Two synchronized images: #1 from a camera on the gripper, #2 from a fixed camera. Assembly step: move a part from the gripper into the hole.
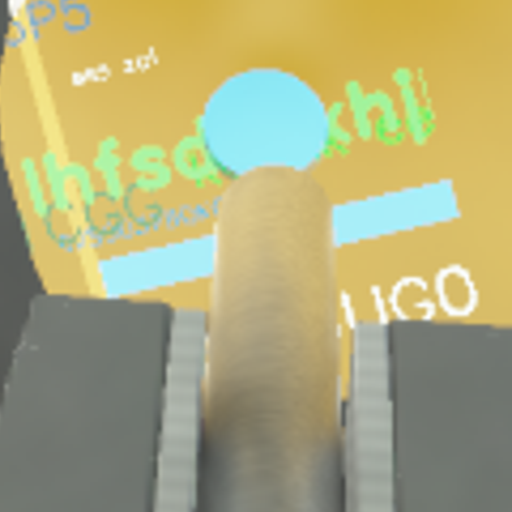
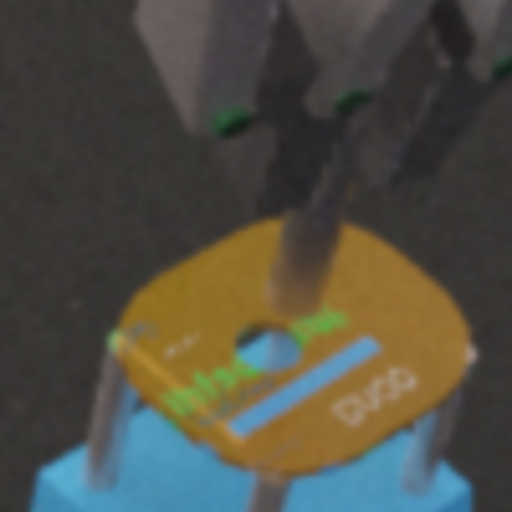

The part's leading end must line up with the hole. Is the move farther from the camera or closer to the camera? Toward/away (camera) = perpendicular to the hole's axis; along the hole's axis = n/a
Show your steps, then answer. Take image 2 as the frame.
Image 2: tip at (293, 299), hole at (269, 345)
Image 1: tip at (275, 219), hole at (265, 130)
Let g be the gap along the axis, d the offset away from image 2's camera, and s the offset to the right in image 2
s ≈ 1.6 mm
In image 2 it looks 6.6 mm out along the axis: 0.68 g + 0.74 d = 6.6
In image 1 it looks 5.6 mm out along the axis: 0.4 g - 0.72 d + 0.57 s = 5.6
Solving: g = 10.5 mm, d = -0.7 mm
So: Farther
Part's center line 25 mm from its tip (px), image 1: (271, 434)
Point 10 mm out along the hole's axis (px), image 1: (263, 194)
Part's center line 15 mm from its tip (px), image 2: (314, 222)
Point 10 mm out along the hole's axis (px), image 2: (282, 296)
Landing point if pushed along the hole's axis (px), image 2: (279, 351)
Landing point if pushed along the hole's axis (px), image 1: (276, 150)
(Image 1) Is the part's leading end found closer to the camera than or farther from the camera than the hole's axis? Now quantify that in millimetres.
Farther, 1.5 mm
